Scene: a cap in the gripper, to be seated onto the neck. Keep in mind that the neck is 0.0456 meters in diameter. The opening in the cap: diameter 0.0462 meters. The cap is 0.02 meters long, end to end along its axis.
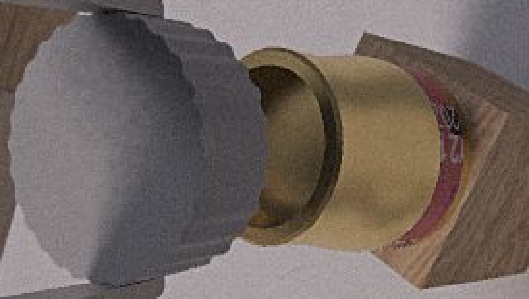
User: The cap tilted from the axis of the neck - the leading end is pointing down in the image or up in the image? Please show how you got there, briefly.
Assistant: Leading end at (164, 146)
20 mm back along its center line: (95, 148)
If it were straight, that would be at (83, 140)
The difference has a component of 7.2 px down in the image
At about 5.34 px/mm, that's 7.2 / 5.34 = 1.3 mm
Its back end leans asin(1.3 / 20) = 4° that way, so its leading end points up in the image
So: Up

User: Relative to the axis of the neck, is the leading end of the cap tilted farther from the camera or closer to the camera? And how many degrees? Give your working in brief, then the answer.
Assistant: If it were straight, the cap would be seen about 51° from end-on
It's seen about 40° from end-on
Its back end leans 51 - 40 = 11° closer to the camera, so its leading end points farther from the camera
So: 11 degrees farther

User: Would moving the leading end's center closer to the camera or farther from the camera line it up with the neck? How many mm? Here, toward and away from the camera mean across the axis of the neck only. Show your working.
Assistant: Leading end at (164, 146), neck at (261, 146)
Gap along the axis ≈ 27.5 mm
Pushed straight on, it lands at (257, 153)
Its miss has a component of 3.4 px farther from the camera
Scale that way ≈ 3.14 px/mm
Offset = 3.4 / 3.14 = 1.1 mm
So: 1.1 mm closer

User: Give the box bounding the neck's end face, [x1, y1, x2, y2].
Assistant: [198, 50, 336, 242]

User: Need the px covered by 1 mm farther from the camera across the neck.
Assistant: 3.2

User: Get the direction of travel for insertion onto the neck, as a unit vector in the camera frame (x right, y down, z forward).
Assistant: [0.64, 0.08, 0.77]

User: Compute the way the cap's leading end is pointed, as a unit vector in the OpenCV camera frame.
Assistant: [0.48, 0.00, 0.88]
